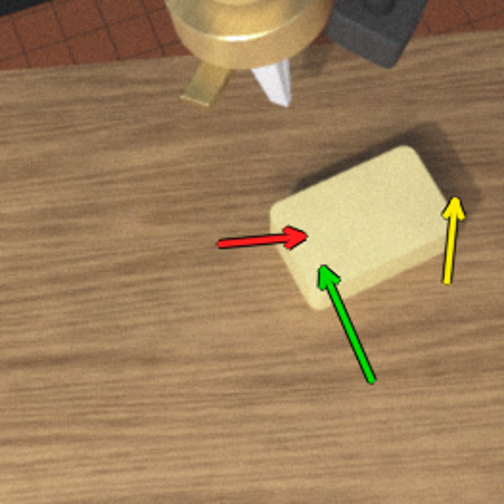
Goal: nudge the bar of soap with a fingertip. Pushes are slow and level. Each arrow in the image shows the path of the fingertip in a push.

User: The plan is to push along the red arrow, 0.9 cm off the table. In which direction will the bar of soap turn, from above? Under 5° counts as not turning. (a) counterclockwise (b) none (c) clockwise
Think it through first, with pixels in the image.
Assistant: The push goes from (220, 244) to (302, 236).
In the image, it goes mostly right.
The center of mass is at (361, 227).
The push's line passes through the center of mass.
Pushing right, through the center of mass, slides it with almost no turn.
Answer: b
